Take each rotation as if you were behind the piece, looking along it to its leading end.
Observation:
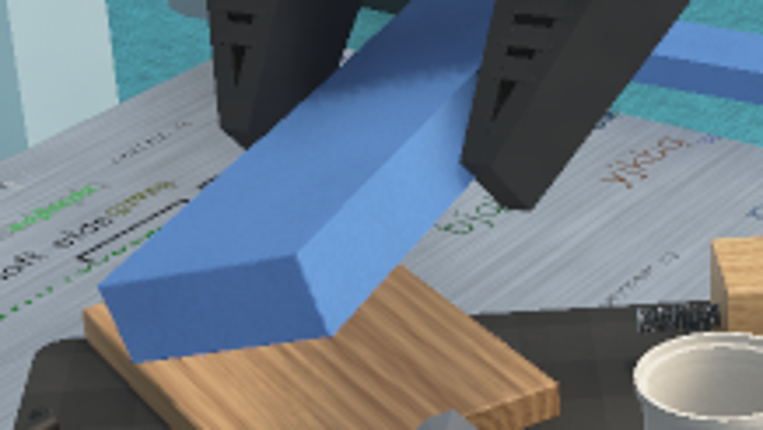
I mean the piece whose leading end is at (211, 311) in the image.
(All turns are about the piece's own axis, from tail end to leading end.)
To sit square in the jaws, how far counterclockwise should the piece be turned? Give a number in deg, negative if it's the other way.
18.1
